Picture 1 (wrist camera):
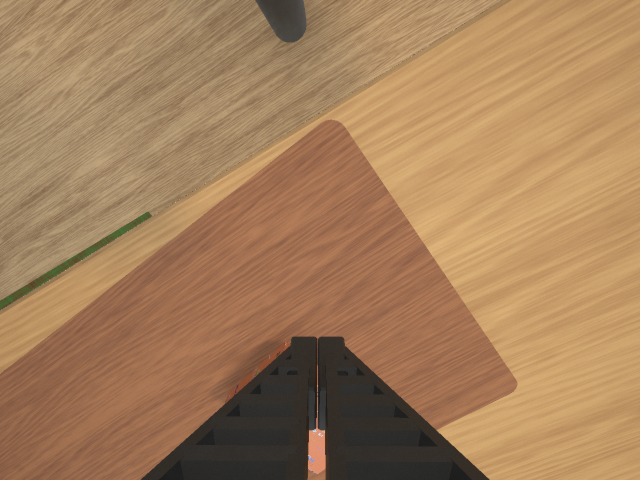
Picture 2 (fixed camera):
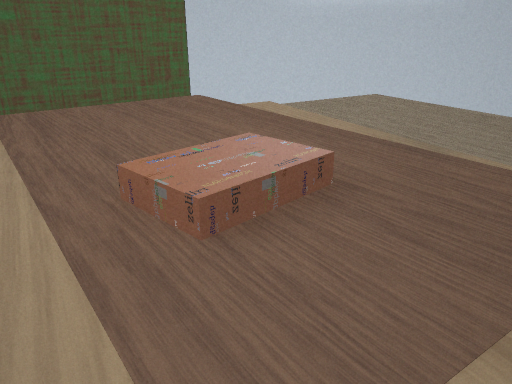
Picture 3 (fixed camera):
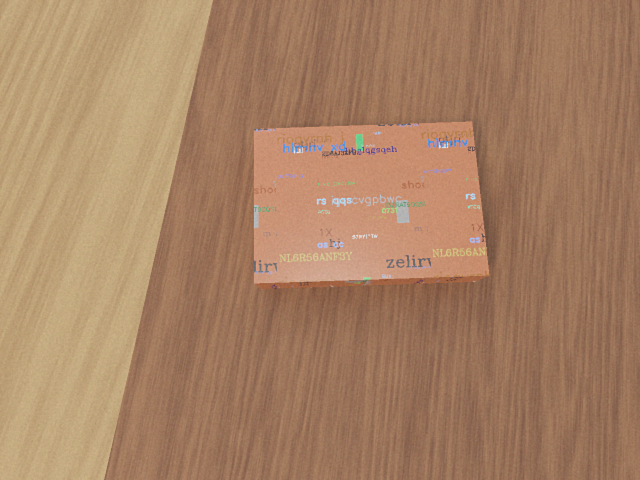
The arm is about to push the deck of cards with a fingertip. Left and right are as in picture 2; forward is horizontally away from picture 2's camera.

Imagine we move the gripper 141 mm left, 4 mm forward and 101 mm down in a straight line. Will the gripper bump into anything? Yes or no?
Yes
